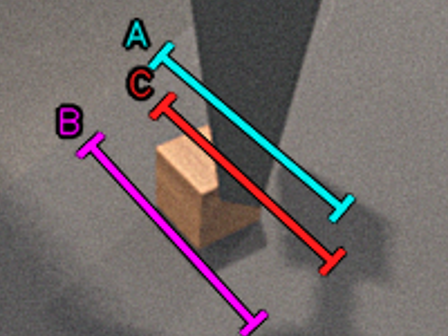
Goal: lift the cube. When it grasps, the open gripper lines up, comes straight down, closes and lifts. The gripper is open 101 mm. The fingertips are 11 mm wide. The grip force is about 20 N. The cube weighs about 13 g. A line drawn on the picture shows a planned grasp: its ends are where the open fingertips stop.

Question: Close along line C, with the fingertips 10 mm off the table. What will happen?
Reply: It's held firmly, and lifts cleanly.
